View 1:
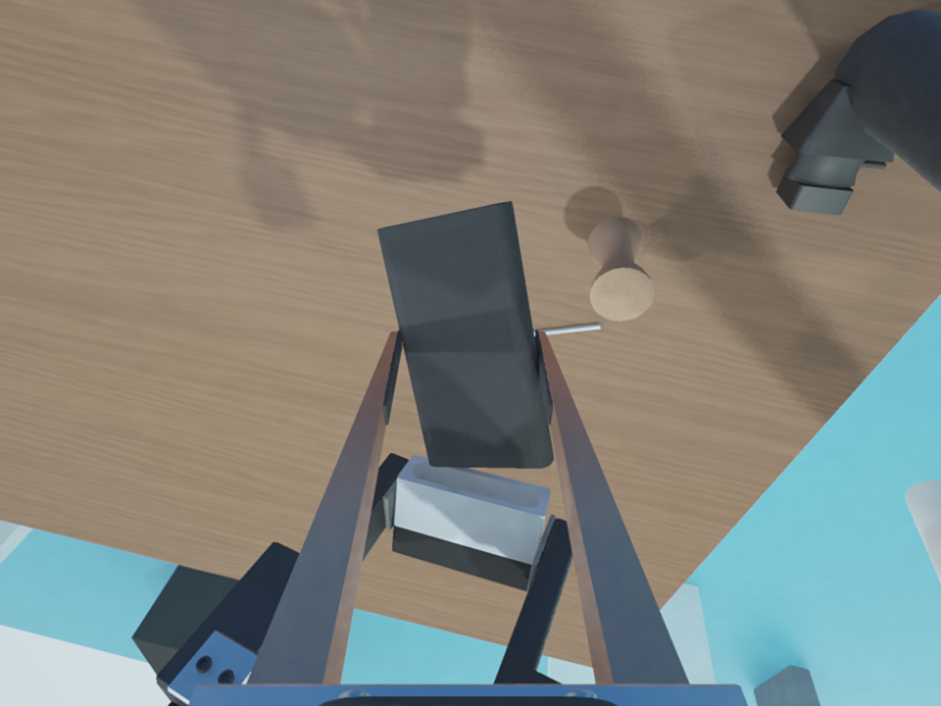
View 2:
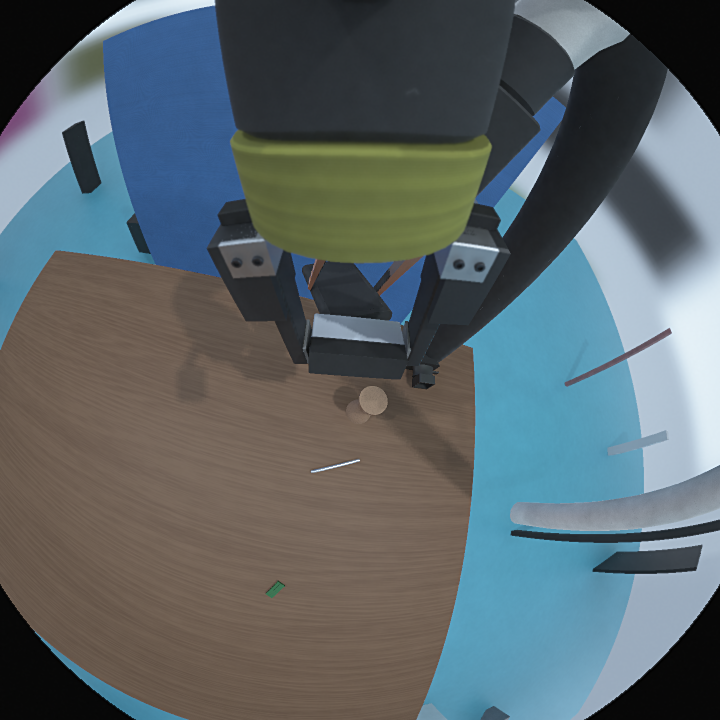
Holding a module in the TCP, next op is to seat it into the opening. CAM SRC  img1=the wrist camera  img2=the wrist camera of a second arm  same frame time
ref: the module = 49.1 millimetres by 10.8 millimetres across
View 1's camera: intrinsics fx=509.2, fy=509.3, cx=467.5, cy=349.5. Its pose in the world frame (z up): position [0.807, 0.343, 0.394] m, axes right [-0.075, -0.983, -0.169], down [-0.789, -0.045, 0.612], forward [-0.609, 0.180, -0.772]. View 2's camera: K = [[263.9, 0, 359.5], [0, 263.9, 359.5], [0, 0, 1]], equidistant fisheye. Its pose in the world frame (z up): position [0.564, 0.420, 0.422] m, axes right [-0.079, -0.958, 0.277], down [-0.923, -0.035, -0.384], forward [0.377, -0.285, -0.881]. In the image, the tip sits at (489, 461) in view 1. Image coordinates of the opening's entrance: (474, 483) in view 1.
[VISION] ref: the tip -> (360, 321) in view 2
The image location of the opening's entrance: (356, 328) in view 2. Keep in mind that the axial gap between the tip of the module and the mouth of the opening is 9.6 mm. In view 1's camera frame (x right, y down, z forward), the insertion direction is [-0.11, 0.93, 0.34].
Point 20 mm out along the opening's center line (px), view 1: (481, 437)
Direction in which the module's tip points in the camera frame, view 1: [0.19, 0.96, 0.22]
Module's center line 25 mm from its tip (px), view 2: (349, 302)
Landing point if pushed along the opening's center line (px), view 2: (361, 330)
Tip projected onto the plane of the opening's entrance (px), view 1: (486, 483)
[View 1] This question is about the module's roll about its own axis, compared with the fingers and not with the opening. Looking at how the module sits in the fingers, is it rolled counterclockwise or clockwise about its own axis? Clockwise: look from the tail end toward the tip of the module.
Clockwise
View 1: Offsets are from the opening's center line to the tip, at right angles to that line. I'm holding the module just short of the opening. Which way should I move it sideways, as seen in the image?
Left.
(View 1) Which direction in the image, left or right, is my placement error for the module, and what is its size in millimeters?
Right, 4.3 mm
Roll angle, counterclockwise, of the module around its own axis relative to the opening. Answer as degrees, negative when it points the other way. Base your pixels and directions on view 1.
-7
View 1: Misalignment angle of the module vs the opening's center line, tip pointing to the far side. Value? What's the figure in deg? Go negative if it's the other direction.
-5
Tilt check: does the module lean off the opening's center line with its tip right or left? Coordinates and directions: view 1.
Right
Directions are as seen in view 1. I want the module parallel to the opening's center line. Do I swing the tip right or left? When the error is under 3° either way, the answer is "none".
Left
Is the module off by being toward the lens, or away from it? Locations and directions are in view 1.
Away from the lens, 1.4 mm.
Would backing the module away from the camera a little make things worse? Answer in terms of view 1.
Yes
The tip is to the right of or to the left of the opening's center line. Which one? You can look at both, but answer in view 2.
Right
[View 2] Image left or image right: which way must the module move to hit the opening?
Image left
